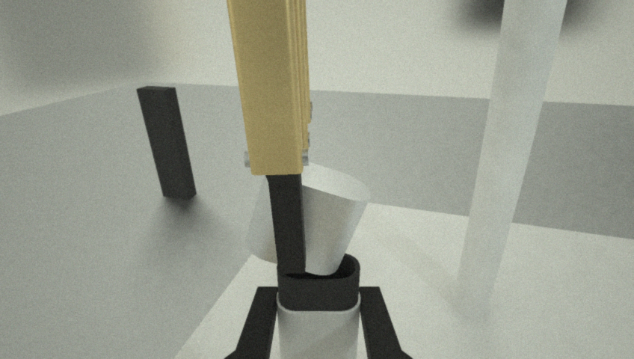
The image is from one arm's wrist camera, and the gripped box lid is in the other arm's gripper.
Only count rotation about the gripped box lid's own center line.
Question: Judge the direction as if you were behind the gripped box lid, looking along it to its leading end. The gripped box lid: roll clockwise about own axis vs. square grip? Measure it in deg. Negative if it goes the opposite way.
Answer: 0.0
